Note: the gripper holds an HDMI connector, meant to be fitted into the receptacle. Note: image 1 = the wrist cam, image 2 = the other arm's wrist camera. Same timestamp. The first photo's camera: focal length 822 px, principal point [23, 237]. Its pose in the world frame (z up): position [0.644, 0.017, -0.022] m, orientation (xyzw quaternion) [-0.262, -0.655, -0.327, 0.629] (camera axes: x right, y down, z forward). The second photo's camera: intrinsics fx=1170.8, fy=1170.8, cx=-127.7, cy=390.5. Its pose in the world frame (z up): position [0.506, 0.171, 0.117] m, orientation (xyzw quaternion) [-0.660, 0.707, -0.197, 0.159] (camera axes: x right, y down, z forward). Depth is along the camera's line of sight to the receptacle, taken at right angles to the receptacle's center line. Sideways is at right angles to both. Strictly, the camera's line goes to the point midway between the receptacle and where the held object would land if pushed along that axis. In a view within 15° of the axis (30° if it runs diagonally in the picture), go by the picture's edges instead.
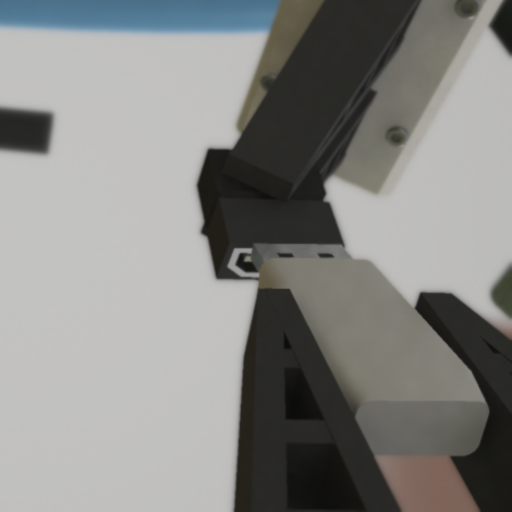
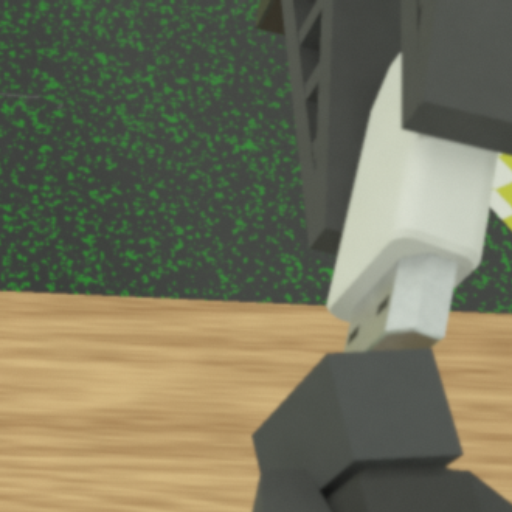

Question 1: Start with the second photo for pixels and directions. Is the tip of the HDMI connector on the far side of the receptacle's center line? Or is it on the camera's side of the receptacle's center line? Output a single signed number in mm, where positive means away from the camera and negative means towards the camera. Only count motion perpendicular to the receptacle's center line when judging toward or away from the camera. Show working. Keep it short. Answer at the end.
The second photo: tip at [382, 364], receptacle at [334, 395]
The first photo: tip at [294, 256], receptacle at [279, 263]
Let g be the gap along the axis, d the offset away from the second photo's camera, and s the offset to the right in the second photo
s ≈ 4.8 mm
In the second photo it looks 1.8 mm out along the axis: 0.94 g - 0.35 d + 0.01 s = 1.8
In the first photo it looks 2.5 mm across the axis (right is positive): -0.58 d + 0.82 s = 2.5
Solving: g = 2.8 mm, d = 2.5 mm
So: 2.5
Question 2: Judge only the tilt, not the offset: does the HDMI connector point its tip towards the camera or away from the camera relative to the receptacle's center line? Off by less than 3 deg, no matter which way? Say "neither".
Towards
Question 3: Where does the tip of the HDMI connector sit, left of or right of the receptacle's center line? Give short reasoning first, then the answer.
Tip at [382, 364], receptacle at [334, 395]
Gap along the axis ≈ 2.8 mm
Pushed straight in, it lands at [390, 391]
Its miss has a component of 54.5 px right
Scale that way ≈ 11.38 px/mm
Offset = 54.5 / 11.38 = 4.8 mm
So: Right
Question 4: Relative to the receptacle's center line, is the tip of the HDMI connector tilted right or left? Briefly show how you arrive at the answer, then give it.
Tip at [382, 364]
20 mm back along its center line: [415, 204]
If it were straight, that would be at [334, 189]
The difference has a component of 76.0 px right
At about 10.67 px/mm, that's 76.0 / 10.67 = 7.1 mm
Its rear end leans asin(7.1 / 20) = 21° that way, so its tip points left
So: Left
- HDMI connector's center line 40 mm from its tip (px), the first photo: [405, 410]
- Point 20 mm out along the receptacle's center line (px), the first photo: [308, 368]
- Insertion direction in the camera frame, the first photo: [-0.01, -0.76, 0.65]
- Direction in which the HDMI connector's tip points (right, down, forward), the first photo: [-0.02, -0.42, 0.91]
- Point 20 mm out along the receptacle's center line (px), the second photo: [288, 215]
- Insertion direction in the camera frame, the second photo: [0.07, 0.91, -0.41]
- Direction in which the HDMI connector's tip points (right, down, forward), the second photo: [-0.35, 0.84, -0.42]
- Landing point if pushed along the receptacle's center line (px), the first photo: [290, 242]
